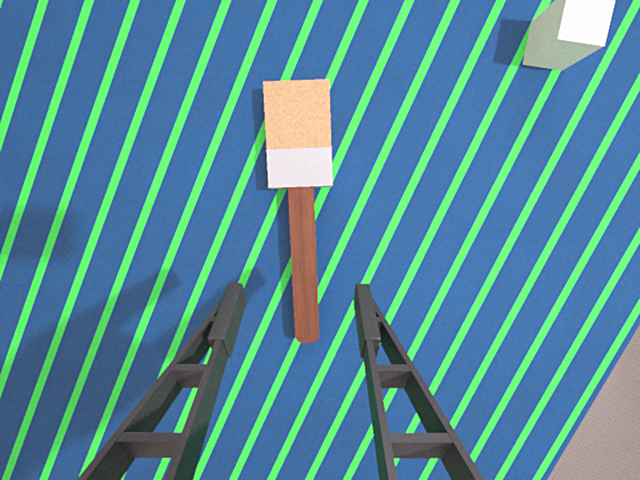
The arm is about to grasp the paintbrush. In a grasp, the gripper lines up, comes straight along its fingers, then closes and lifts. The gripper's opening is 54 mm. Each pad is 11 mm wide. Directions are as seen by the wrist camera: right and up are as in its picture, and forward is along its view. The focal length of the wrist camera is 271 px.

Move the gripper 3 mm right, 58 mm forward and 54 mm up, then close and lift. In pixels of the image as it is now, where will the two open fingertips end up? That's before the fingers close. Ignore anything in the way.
(271, 200) and (348, 200)

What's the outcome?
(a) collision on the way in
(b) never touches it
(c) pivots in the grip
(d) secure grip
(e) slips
d
